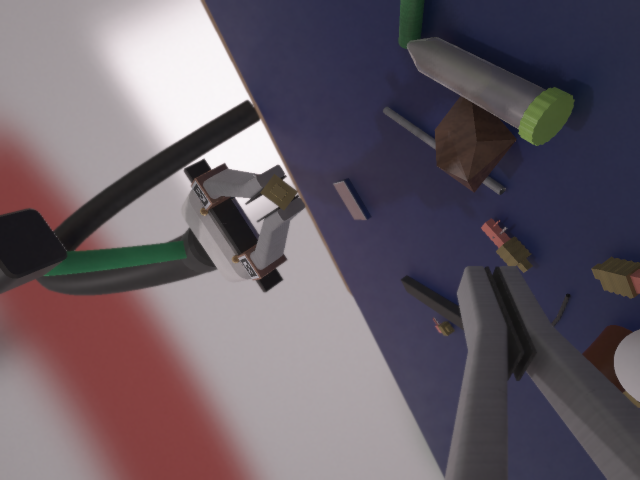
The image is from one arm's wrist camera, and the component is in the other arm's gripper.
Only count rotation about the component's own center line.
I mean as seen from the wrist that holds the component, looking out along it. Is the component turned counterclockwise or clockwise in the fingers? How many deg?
Clockwise, 21 degrees
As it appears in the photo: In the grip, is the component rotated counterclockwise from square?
Yes
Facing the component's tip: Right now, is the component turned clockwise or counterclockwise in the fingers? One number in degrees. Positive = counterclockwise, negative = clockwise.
21
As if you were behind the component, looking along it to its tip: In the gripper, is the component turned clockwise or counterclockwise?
Clockwise
